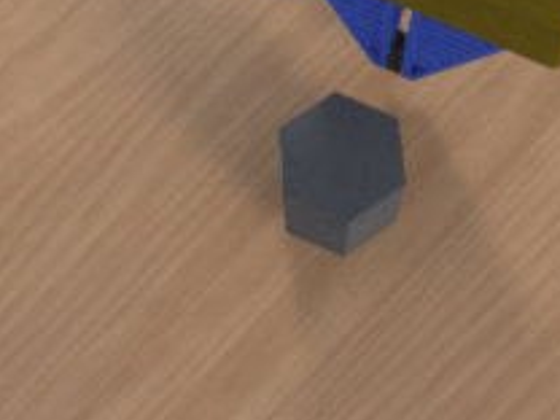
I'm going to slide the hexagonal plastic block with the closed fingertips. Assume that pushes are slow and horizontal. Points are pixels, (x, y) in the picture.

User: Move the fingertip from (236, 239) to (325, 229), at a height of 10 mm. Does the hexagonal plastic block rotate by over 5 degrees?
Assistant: Yes
